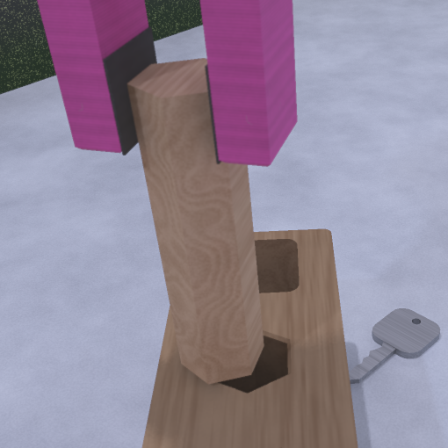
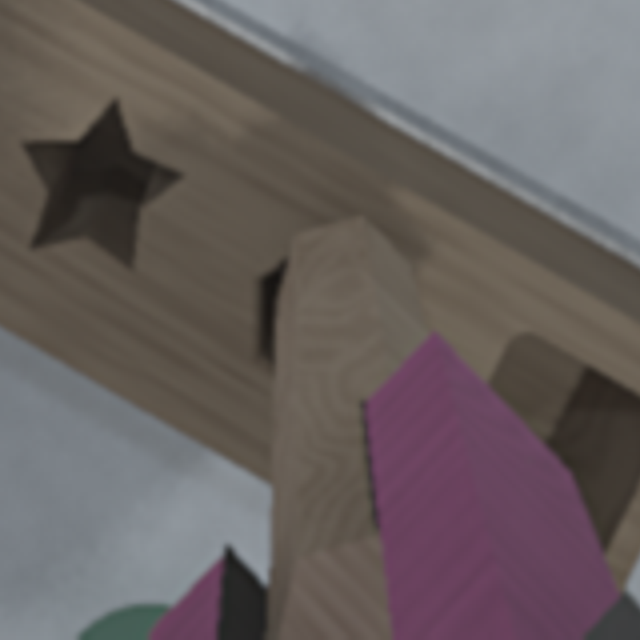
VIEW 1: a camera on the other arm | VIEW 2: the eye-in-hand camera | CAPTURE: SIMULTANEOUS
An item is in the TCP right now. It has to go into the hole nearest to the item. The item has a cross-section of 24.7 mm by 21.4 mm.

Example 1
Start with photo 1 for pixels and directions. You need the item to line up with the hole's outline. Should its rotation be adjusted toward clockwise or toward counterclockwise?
It should be adjusted toward counterclockwise.

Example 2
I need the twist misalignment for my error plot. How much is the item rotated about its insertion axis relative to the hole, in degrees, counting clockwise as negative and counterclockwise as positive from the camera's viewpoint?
-16°

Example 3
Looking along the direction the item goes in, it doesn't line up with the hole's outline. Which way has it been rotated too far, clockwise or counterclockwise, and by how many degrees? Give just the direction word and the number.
clockwise 16

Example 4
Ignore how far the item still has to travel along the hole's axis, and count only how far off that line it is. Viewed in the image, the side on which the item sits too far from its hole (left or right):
Left

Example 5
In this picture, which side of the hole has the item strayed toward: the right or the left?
It has strayed toward the left.
